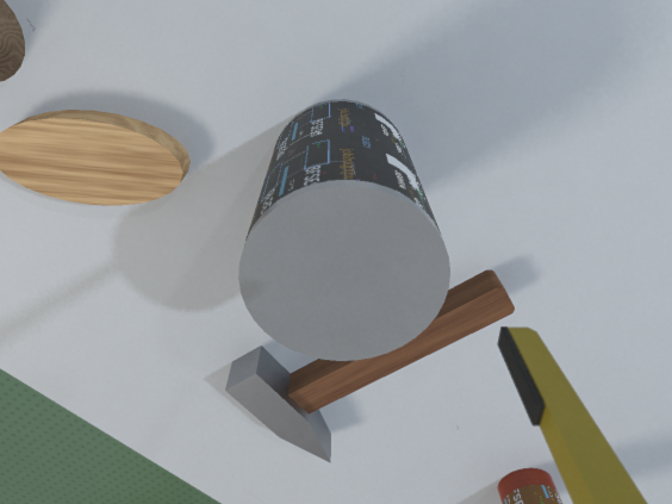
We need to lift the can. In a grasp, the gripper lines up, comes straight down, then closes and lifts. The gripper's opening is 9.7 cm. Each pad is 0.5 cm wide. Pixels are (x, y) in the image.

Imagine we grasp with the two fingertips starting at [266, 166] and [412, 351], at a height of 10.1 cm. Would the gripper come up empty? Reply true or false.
false
